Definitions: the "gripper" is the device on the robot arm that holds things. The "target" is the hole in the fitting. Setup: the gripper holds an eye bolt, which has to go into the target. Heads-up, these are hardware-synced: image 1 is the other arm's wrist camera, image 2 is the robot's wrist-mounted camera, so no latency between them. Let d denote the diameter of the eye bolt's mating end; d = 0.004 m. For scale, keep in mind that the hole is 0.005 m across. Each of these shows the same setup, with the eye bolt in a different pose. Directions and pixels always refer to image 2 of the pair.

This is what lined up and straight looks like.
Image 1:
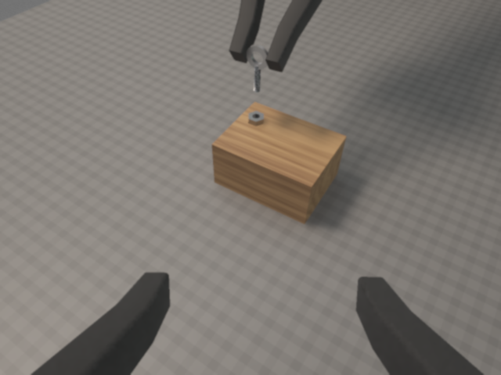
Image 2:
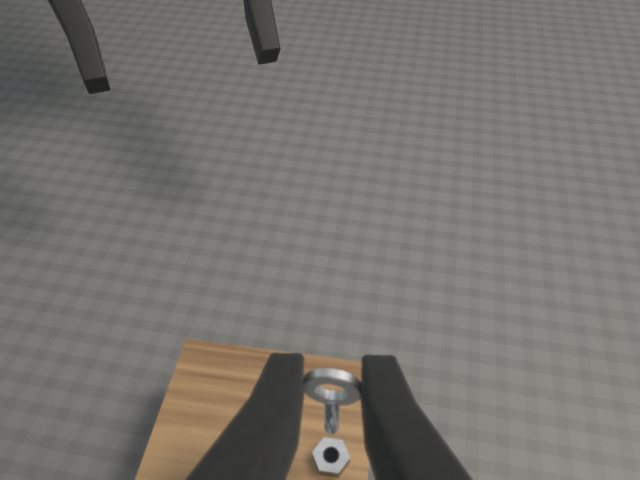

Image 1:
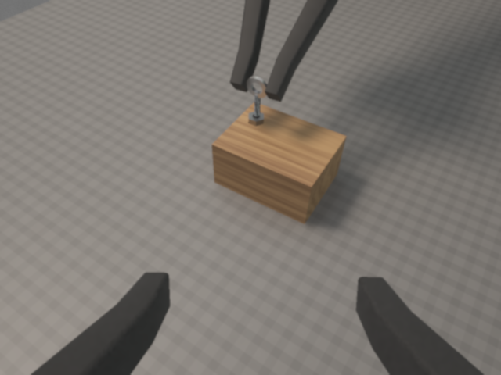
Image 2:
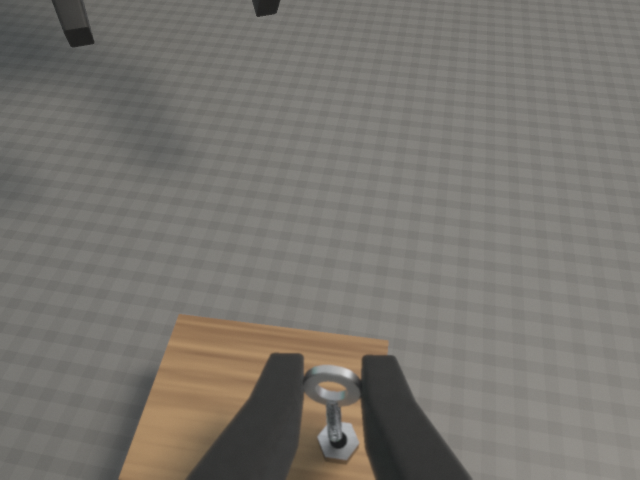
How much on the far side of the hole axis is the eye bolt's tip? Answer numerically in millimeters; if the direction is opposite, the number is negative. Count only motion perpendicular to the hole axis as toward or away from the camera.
1
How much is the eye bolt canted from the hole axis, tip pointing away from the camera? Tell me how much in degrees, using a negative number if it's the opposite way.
-7.7
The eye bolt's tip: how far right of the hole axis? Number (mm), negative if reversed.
-1
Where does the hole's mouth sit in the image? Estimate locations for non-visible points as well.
(338, 439)
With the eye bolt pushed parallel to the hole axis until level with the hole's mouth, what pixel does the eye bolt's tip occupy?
(334, 437)
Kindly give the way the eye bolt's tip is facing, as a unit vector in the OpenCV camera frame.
[0.04, 0.74, 0.67]

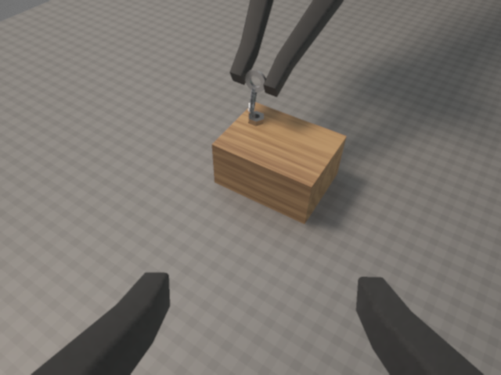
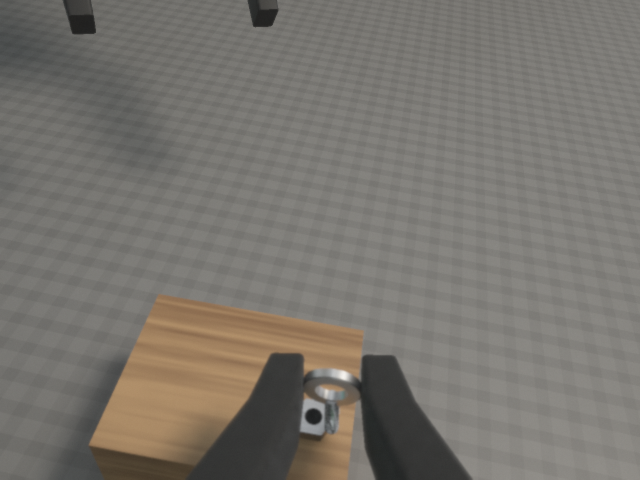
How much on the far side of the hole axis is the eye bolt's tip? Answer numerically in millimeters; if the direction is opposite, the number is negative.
-2
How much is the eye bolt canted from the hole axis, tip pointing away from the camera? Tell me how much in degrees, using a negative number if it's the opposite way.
4.0
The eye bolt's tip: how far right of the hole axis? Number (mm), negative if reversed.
5
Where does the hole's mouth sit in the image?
(313, 416)
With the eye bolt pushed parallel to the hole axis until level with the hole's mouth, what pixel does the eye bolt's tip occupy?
(331, 428)
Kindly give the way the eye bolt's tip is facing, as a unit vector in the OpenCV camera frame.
[0.01, 0.67, 0.74]

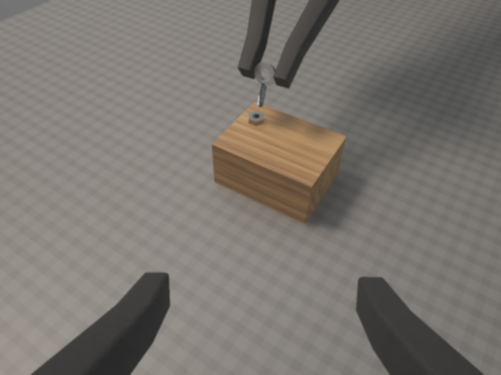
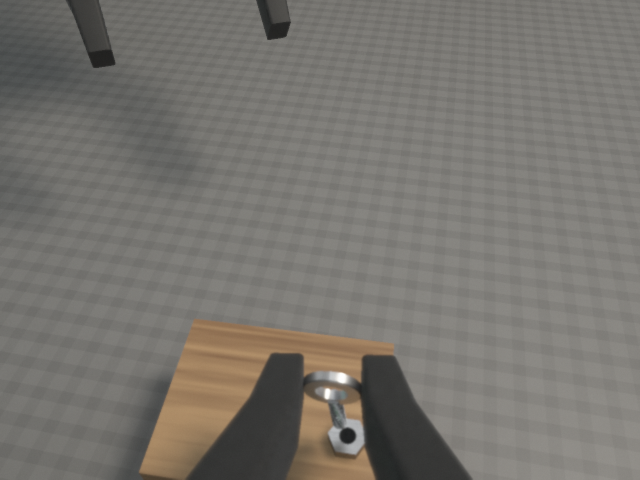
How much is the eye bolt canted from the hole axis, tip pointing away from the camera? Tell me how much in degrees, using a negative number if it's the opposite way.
4.4
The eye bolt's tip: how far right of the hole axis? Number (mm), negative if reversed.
-2
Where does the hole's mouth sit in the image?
(347, 435)
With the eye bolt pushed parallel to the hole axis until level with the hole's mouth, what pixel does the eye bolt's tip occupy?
(339, 435)
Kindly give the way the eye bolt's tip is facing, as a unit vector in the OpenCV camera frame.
[0.11, 0.61, 0.78]

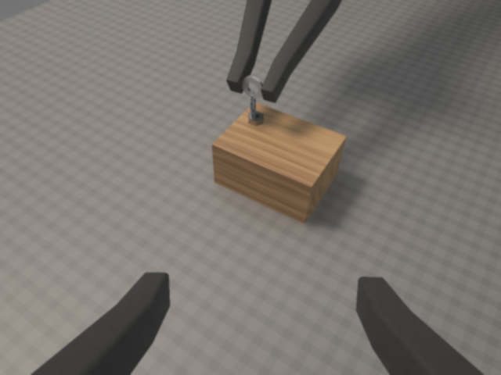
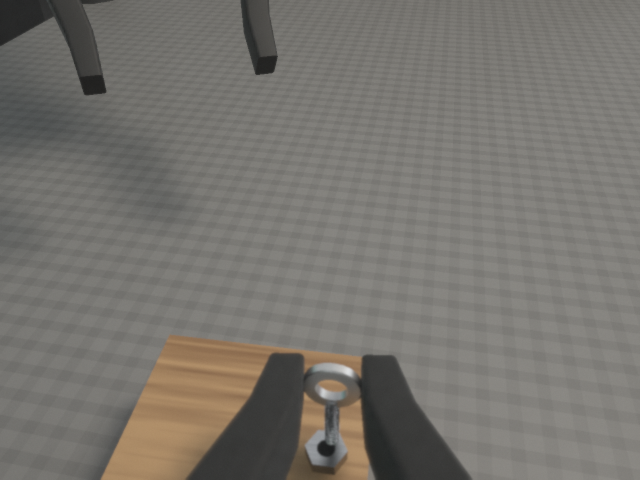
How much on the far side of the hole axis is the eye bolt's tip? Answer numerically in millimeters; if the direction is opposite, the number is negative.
3
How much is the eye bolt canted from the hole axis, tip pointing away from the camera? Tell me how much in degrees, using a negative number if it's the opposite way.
0.0
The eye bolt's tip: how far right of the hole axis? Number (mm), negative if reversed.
1
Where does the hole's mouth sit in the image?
(326, 448)
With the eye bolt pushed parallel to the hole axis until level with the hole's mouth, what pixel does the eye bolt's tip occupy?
(331, 439)
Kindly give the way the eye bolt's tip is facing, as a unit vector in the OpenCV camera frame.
[0.01, 0.78, 0.63]
